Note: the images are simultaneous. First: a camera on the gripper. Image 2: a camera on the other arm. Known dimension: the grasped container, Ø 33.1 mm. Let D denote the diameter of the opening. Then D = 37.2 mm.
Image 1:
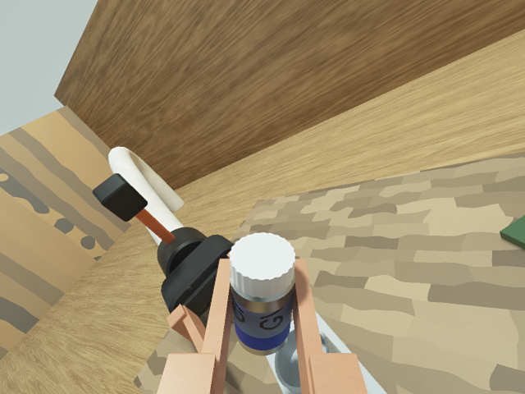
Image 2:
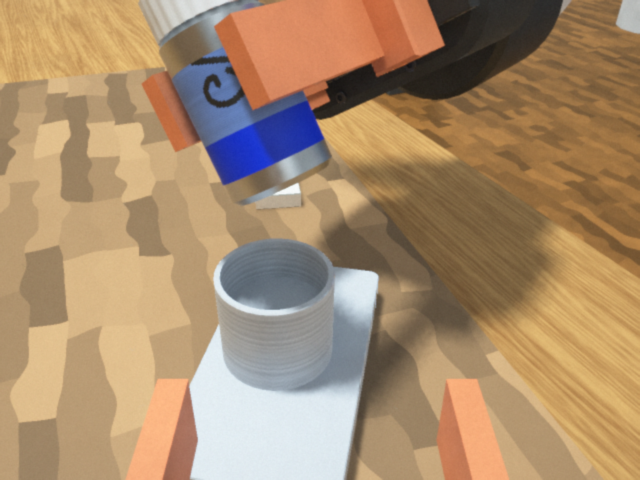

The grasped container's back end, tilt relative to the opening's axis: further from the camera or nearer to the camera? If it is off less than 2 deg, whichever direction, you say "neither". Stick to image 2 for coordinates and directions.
Further
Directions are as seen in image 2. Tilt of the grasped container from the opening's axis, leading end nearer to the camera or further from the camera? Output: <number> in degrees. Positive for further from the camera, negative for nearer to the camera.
-26
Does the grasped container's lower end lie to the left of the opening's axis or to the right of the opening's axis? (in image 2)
Right
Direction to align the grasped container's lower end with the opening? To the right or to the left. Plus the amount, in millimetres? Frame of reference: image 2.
Left, 4.2 mm
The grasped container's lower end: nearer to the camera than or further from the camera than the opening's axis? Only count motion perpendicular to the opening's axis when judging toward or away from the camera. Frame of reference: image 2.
Nearer
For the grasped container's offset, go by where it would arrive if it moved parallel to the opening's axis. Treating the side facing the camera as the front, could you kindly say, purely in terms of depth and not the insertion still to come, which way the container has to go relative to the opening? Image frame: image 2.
Toward the back
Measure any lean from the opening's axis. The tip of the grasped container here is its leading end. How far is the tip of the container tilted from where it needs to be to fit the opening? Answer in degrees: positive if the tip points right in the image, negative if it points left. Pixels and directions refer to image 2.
+23°
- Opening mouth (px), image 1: (300, 354)
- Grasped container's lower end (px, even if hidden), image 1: (262, 328)
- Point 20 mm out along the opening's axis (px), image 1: (284, 339)
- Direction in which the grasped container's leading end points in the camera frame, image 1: [0.00, 0.85, 0.52]
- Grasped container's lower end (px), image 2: (284, 184)
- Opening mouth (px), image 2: (274, 272)
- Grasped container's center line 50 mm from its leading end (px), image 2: (210, 25)
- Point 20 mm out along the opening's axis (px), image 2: (272, 224)
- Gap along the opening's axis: 36.8 mm
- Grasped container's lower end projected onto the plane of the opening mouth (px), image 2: (287, 279)
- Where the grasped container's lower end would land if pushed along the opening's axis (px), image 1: (293, 356)
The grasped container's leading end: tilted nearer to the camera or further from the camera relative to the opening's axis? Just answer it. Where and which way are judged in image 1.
Further
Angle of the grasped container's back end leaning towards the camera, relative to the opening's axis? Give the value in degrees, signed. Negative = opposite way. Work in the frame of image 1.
25
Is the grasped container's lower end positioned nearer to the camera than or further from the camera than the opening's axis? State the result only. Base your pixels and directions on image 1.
Further
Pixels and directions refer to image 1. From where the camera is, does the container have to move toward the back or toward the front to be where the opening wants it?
front
